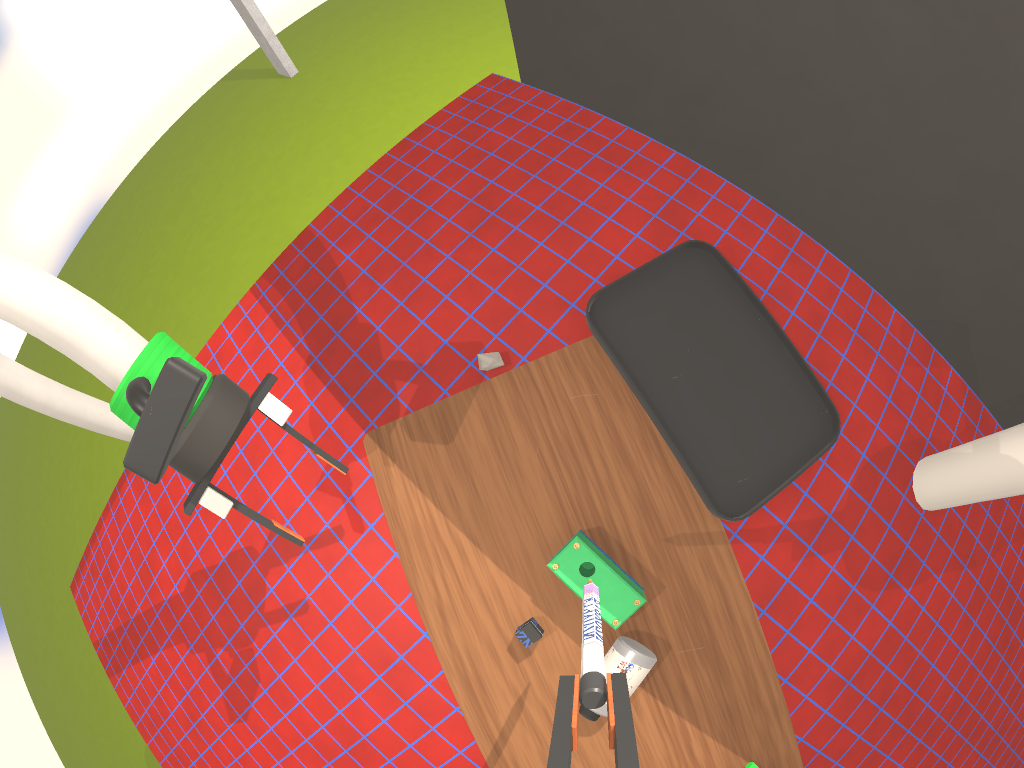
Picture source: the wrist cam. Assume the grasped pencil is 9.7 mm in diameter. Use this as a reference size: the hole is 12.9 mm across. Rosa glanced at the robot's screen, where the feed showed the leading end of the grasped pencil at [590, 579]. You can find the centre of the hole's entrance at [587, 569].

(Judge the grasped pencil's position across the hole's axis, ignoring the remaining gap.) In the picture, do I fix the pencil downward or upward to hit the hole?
Fix it downward in the picture.

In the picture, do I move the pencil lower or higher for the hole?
Move it lower in the picture.

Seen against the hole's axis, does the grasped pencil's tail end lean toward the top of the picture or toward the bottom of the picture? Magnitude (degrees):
Down, 6°

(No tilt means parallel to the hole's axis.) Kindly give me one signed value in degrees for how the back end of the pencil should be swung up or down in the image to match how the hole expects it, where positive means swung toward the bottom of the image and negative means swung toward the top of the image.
-6°

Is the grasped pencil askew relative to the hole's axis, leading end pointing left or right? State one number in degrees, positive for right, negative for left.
-3

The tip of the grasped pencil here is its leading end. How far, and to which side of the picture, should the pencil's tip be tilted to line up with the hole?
3° to the right

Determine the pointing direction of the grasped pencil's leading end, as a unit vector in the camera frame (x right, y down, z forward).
[0.16, 0.12, 0.98]

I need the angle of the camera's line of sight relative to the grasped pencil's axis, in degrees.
19°

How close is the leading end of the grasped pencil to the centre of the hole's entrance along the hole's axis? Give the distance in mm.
Can't tell exactly from nearly end-on: roughly 41 to 77 mm. A look from the side would help.

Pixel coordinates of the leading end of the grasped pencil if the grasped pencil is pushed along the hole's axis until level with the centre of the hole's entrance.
[593, 561]
